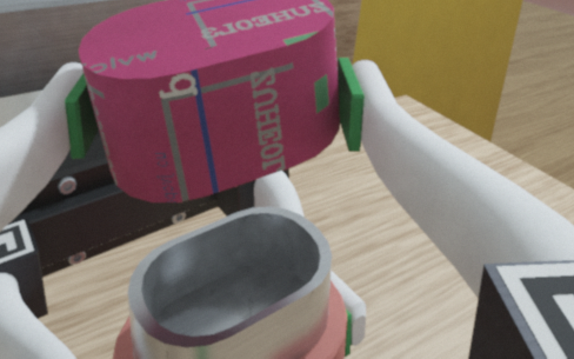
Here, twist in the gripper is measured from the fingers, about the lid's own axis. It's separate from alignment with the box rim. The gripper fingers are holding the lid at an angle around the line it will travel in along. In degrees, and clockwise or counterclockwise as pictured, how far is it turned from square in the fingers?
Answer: 17 degrees, counterclockwise
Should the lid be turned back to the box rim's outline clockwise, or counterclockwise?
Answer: counterclockwise
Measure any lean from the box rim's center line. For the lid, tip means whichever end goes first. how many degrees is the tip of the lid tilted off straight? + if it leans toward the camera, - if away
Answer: -4°
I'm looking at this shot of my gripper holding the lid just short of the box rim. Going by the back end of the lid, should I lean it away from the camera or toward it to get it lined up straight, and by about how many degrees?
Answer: Away from the camera, 4°
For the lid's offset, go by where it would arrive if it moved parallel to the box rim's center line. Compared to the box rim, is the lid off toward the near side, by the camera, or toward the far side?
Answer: Toward the far side, 7.0 mm.
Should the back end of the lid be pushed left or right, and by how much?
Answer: Right, 7°
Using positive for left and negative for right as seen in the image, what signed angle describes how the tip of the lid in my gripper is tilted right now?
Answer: -7°
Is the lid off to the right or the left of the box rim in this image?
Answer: The left
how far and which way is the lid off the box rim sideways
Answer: 0.9 mm left
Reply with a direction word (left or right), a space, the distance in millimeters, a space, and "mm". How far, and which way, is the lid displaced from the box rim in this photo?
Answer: left 0.9 mm
